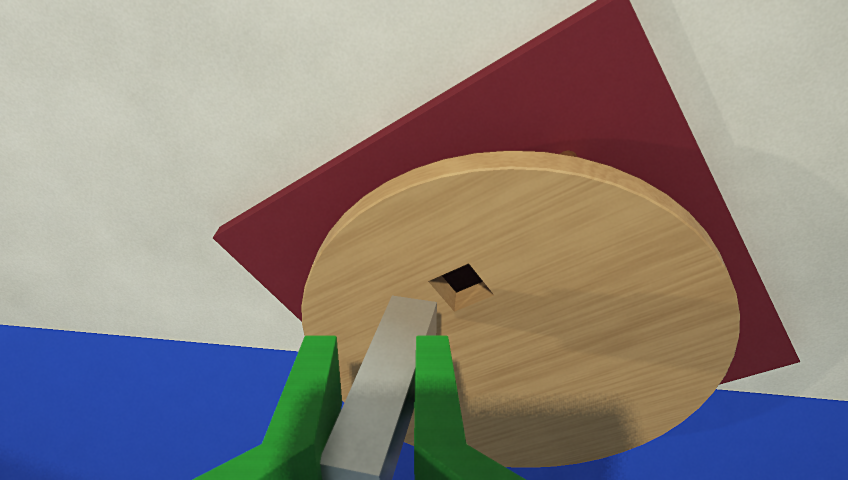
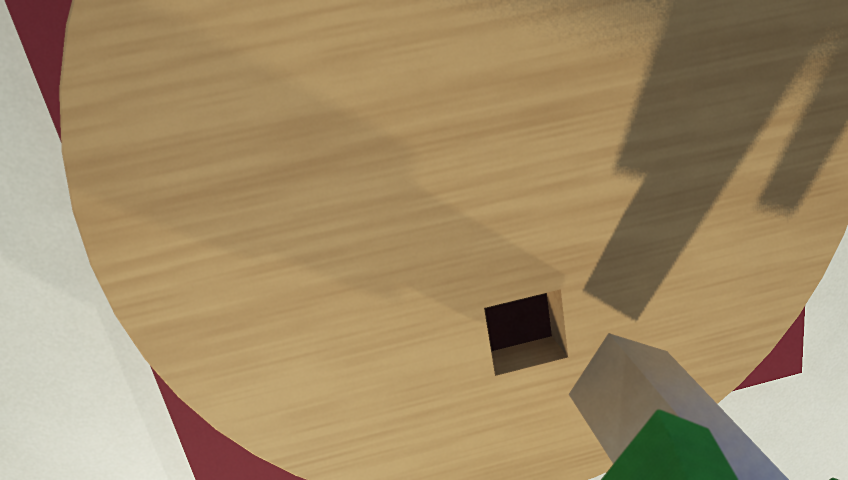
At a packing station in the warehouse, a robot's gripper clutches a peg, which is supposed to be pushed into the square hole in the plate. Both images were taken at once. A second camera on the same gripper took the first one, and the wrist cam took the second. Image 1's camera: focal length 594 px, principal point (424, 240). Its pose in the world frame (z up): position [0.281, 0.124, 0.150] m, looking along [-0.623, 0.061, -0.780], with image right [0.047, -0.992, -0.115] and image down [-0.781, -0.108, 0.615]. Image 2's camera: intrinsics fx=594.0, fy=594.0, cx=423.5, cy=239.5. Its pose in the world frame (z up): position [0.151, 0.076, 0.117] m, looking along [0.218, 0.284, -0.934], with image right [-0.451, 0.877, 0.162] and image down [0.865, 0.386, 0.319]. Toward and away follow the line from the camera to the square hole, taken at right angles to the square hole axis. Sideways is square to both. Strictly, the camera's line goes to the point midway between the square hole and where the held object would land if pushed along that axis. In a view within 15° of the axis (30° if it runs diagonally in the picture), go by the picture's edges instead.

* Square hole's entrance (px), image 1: (461, 288)
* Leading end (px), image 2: (618, 372)
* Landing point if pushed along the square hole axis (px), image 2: (591, 342)
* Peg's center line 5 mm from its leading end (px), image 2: (635, 395)

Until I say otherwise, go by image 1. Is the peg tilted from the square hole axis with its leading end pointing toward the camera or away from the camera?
Away

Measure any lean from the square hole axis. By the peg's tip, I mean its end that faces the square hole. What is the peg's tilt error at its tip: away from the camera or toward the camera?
The tip is off by 5° away from the camera.
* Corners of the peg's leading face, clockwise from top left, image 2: (608, 333), (667, 351), (626, 408), (568, 394)
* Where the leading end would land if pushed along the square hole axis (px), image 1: (418, 291)

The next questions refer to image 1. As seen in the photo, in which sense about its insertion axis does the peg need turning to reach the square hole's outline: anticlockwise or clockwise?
anticlockwise

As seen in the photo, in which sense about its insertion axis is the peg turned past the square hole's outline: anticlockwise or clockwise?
clockwise
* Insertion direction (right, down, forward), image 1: [0.11, -0.61, 0.78]
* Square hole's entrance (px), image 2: (527, 333)
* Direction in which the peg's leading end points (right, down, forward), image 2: [-0.22, -0.44, 0.87]
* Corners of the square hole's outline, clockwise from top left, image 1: (427, 281), (468, 263), (494, 295), (454, 311)
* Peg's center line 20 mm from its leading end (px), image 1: (393, 373)
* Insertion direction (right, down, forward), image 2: [-0.16, -0.32, 0.93]
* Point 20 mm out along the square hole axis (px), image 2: (579, 407)
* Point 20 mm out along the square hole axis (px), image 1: (455, 347)
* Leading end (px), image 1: (414, 316)

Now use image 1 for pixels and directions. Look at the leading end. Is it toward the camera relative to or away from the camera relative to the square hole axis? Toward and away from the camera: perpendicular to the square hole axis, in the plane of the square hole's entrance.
Away

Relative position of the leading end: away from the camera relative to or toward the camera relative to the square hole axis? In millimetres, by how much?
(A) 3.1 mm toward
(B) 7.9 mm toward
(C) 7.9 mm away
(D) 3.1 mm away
D

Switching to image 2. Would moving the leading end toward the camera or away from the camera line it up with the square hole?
Toward

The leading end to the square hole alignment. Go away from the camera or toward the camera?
Toward
